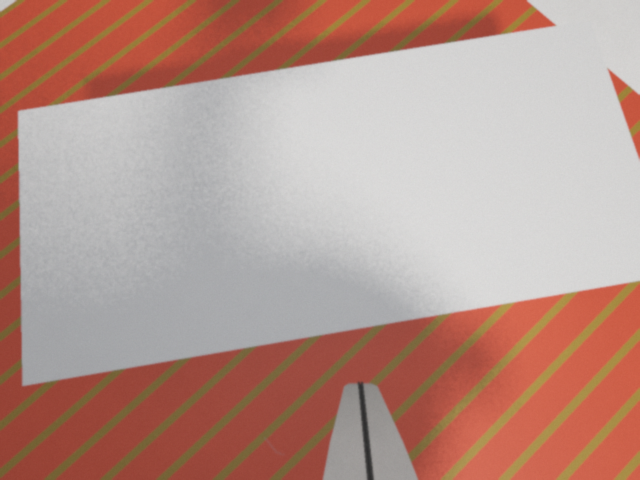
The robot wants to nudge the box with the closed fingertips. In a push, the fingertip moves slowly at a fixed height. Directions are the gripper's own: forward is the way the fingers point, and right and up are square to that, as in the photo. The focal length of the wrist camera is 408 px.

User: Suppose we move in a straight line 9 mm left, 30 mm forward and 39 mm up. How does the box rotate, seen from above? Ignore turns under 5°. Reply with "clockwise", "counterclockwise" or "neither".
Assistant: neither

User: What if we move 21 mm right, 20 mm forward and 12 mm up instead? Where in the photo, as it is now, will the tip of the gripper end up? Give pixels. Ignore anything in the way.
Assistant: [423, 314]

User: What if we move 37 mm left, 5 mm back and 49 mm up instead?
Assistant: [199, 239]

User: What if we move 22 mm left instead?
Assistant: [280, 391]
